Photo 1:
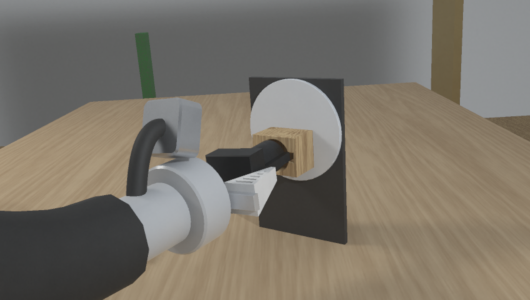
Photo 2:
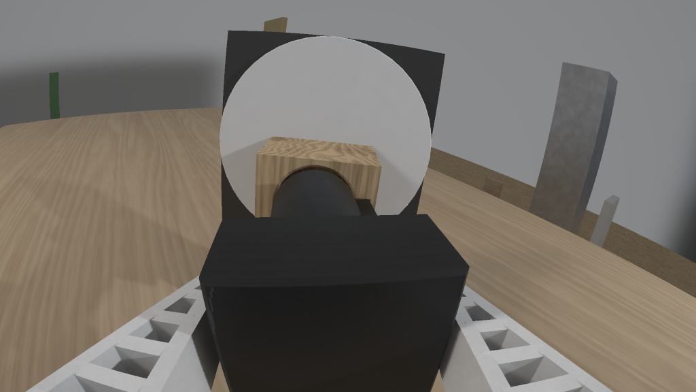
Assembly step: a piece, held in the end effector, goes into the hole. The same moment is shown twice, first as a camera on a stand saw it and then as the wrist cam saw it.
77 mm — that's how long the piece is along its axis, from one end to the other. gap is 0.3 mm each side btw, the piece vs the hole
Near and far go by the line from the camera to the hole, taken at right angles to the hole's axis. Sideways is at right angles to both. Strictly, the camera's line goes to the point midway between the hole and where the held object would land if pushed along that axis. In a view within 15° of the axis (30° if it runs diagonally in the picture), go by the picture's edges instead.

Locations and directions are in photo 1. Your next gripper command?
Swing the piece's tail end 3° toward the top of the picture and 6° to the far side, pivoting on its tip. Twist it 4° clockwise, as seen from its tail end. Move the piece 1.5 mm toward the bottom of the picture and 0.8 mm to the far side. Then slide it straight in.
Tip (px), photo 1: (270, 155)
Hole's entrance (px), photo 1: (274, 155)
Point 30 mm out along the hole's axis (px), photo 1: (257, 164)
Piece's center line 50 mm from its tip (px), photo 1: (246, 171)
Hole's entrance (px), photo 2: (314, 206)
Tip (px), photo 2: (313, 208)
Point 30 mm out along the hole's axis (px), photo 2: (308, 242)
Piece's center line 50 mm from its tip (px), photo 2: (324, 287)
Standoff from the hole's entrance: 6.3 mm
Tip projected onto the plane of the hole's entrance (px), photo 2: (314, 202)
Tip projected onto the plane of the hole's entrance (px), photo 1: (274, 154)
